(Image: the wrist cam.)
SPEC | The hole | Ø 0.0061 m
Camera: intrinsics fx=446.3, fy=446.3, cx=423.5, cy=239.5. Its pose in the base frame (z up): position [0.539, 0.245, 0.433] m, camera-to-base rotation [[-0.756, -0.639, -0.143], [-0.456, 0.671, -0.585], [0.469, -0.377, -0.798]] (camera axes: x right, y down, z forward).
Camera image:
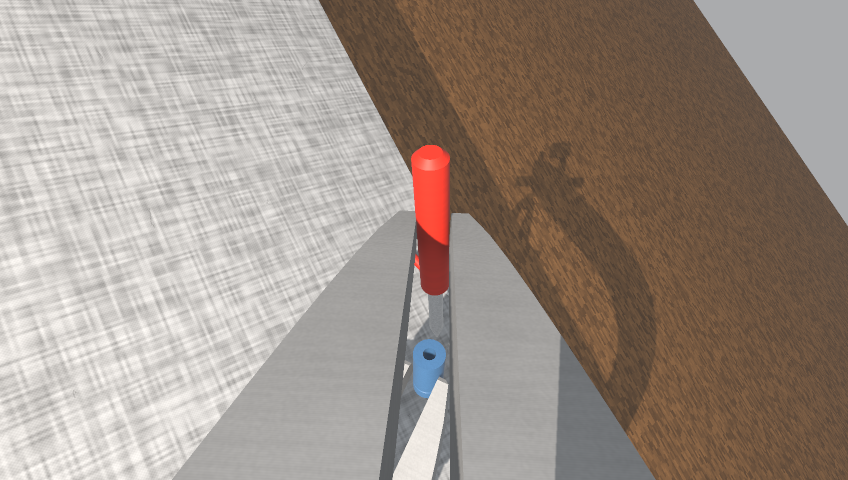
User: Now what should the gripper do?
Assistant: Tilt the held pin's rear end 3° to the right, pivoting on its tip. Move the held pin 0.0028 m to the left and 0.0015 m away from the viewer. Then guide it straight in.
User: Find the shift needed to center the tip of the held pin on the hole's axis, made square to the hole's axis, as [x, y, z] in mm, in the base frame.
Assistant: [2.7, -0.3, -1.6]
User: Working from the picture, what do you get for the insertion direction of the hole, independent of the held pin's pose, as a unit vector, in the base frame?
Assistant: [-0.51, 0.00, -0.86]
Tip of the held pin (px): (436, 336)
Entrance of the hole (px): (429, 354)
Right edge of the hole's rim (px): (435, 354)
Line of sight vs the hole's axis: 26°
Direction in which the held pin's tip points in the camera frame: [0.04, 0.66, 0.75]
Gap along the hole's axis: 0.0202 m
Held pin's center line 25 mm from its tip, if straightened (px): (439, 304)
